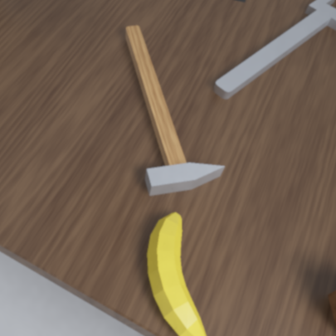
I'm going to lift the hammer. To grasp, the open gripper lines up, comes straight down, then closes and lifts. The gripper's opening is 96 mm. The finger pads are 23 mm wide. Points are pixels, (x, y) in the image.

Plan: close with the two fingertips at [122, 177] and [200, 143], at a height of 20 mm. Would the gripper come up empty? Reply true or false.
true
